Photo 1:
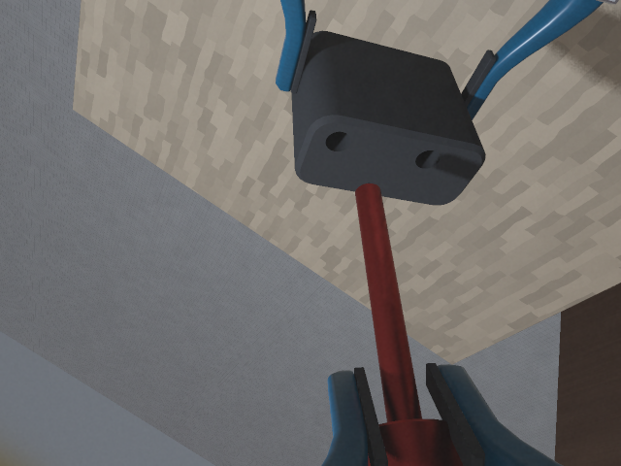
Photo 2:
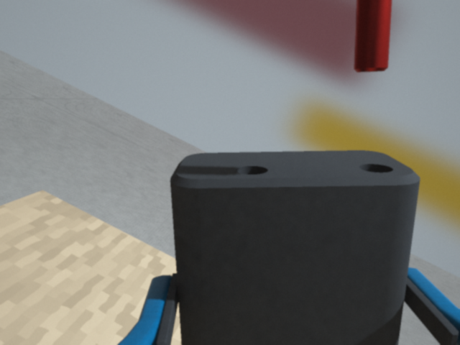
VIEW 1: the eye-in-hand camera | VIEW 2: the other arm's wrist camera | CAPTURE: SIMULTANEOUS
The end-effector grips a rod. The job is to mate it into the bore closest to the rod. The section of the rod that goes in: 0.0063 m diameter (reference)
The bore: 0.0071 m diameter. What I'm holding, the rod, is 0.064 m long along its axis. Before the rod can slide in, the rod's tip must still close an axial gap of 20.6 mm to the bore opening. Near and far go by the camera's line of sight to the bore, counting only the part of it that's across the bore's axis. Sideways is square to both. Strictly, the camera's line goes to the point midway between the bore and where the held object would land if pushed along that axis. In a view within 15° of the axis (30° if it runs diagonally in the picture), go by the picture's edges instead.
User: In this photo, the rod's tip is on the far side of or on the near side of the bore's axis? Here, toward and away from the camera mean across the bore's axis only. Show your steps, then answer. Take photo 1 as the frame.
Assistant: Photo 1: tip at (367, 190), bore at (338, 141)
Photo 2: tip at (370, 71), bore at (375, 168)
Let g be the gap along the axis, d the offset away from photo 1's camera, and s the offset to the right in photo 1
s ≈ 5.5 mm
In photo 1 it looks 12.4 mm out along the axis: 0.66 g + 0.75 d - 0.02 s = 12.4
In photo 2 it looks 18.6 mm out along the axis: 0.97 g + 0.17 d - 0.19 s = 18.6
Solving: g = 20.5 mm, d = -1.4 mm
Final answer: near side

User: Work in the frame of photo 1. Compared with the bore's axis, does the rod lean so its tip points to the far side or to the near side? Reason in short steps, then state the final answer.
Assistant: If it were straight, the rod would be seen about 47° from end-on
It's seen about 50° from end-on
Its rear end leans 50 - 47 = 3° to the far side, so its tip points to the near side
Final answer: near side

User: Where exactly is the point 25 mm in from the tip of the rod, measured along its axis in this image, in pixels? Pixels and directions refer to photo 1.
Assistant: (381, 279)

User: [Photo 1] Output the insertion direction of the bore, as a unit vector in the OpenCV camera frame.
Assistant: [-0.05, -0.77, 0.63]

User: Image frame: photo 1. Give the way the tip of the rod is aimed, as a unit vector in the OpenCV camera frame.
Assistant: [-0.05, -0.81, 0.59]

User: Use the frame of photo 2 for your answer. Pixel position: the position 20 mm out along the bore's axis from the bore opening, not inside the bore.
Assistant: (384, 74)

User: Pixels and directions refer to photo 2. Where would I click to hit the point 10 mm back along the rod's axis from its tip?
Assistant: (373, 16)

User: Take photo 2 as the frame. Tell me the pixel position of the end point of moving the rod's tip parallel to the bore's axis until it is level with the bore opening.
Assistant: (361, 173)

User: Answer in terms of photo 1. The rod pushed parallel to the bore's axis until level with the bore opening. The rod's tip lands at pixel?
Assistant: (358, 134)

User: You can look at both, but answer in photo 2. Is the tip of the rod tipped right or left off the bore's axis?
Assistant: right

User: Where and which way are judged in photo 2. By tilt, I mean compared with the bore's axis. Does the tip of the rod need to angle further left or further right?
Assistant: Further left
